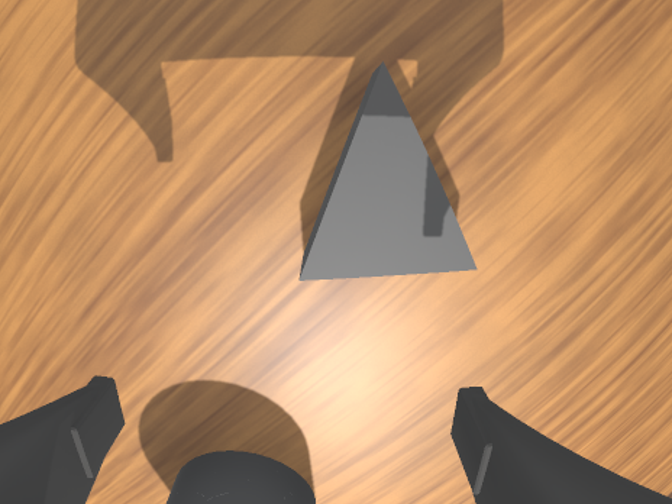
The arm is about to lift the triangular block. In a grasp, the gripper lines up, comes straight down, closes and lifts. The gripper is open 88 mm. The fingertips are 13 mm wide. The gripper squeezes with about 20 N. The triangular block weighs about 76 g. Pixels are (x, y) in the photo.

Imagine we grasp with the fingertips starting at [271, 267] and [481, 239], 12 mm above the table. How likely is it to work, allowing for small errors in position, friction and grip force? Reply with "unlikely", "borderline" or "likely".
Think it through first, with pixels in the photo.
Way in: clear.
The fingers overlap it by 22 mm from their tips.
Width at the pads: 64 mm
Once gripped, the pads press on it head-on.
Weight: about 76 g
Center of mass: [382, 199], 23 mm horizontally from the middle of where it's gripped
The pads can hold that.
Answer: likely
